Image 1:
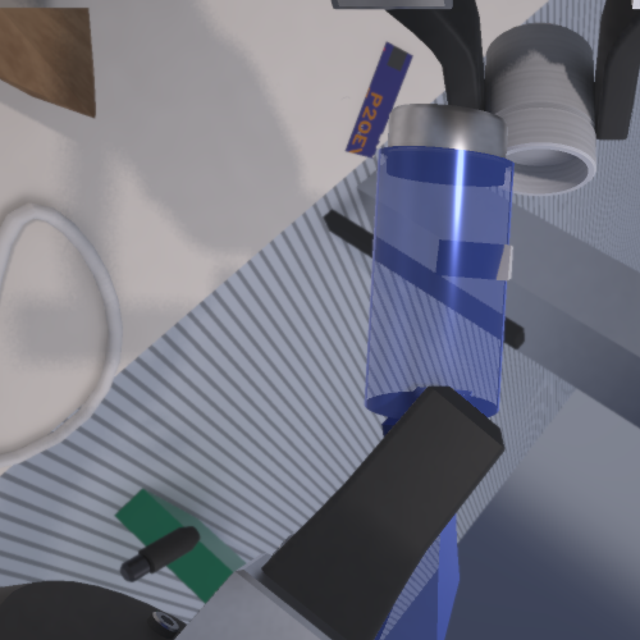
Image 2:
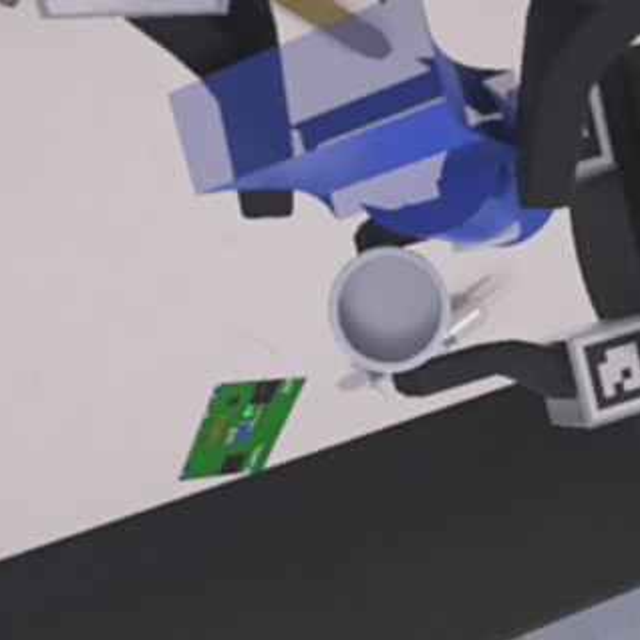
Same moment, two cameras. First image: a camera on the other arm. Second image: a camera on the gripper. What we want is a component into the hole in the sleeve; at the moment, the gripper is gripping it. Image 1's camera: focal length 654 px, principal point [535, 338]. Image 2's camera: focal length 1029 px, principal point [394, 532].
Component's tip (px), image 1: [449, 117]
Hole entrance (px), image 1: [540, 173]
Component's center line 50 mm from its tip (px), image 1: [430, 445]
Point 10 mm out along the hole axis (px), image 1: [540, 223]
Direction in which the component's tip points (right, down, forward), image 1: [0.08, -0.99, -0.12]
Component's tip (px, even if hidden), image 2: [508, 185]
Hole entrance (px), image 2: [389, 310]
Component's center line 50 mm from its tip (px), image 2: [404, 141]
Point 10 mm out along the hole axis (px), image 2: [388, 309]
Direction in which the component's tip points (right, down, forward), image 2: [0.34, -0.21, 0.92]
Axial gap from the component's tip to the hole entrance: 3 mm
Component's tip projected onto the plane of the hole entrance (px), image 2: [506, 187]
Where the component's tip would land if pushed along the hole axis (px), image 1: [450, 99]

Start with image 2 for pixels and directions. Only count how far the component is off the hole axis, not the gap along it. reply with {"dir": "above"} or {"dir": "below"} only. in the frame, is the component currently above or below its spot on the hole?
{"dir": "above"}

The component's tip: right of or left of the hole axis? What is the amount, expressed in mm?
Right, 19 mm

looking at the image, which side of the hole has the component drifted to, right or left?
right

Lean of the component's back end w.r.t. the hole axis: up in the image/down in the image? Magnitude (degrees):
Down, 1°

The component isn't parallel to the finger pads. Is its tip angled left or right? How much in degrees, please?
Right, 20°

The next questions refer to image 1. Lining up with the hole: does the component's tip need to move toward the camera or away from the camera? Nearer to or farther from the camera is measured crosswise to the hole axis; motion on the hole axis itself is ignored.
Away
